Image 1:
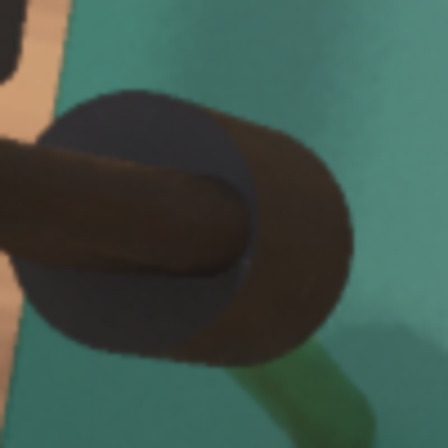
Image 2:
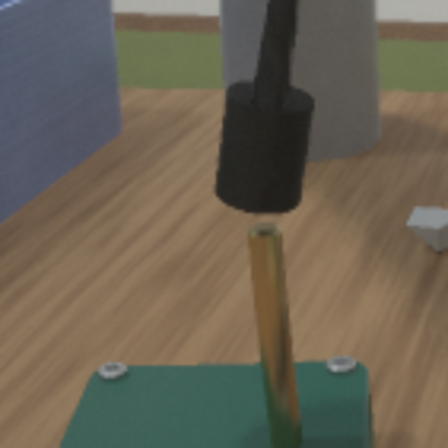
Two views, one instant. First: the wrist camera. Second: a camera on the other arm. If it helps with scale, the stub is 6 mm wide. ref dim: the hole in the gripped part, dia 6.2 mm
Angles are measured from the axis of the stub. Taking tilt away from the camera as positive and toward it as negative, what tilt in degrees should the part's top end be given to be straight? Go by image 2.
+6°
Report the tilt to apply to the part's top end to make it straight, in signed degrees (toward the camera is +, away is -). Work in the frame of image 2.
-6°
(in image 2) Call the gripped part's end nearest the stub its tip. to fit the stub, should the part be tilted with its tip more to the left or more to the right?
right
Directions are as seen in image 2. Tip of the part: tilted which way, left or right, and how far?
11° to the left
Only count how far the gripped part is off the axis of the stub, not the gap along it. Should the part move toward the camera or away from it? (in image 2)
toward
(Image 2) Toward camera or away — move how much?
3.0 mm toward the camera.
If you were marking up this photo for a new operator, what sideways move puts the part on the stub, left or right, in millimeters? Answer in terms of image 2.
Right, 0.7 mm
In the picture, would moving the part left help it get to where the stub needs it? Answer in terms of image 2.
No
